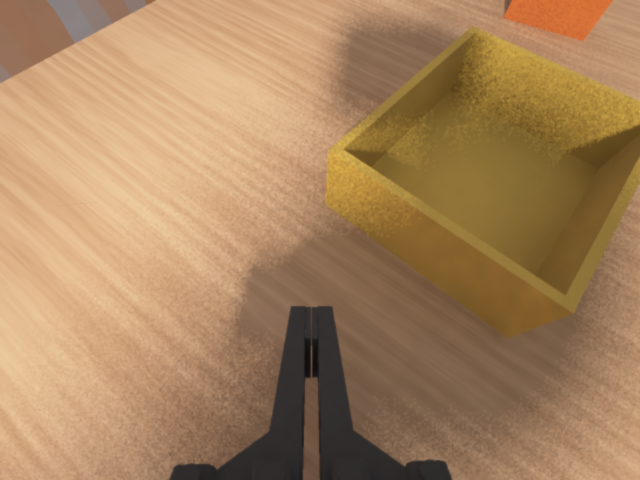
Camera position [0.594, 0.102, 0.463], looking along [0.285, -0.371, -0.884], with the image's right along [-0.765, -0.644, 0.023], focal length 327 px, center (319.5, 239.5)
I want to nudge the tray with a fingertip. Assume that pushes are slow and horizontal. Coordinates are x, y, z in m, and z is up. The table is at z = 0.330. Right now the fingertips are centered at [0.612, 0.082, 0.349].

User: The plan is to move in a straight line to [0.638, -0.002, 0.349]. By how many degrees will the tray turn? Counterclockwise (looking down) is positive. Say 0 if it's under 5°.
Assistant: -22

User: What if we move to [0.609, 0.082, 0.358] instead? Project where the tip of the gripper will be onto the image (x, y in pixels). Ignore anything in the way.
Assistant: [318, 324]

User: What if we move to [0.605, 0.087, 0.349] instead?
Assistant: [316, 347]

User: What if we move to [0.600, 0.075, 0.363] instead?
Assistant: [357, 321]

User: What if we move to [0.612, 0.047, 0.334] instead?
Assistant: [365, 270]
